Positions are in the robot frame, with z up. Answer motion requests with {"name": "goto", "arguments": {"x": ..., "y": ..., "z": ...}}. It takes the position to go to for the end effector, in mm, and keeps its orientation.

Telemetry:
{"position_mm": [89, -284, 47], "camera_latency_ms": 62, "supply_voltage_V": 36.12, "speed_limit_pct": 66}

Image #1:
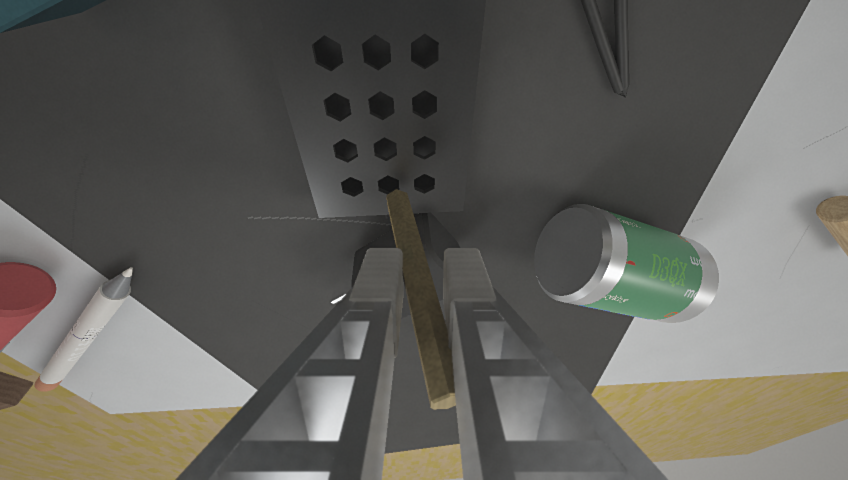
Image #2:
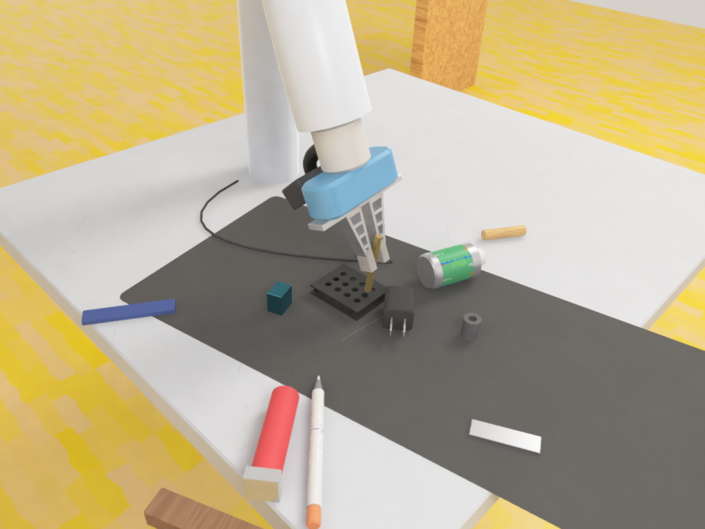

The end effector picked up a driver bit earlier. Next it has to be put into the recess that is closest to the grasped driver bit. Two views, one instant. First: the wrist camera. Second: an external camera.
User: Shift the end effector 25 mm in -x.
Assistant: {"name": "goto", "arguments": {"x": 64, "y": -284, "z": 47}}
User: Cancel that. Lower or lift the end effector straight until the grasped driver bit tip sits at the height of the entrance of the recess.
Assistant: {"name": "goto", "arguments": {"x": 89, "y": -284, "z": 42}}
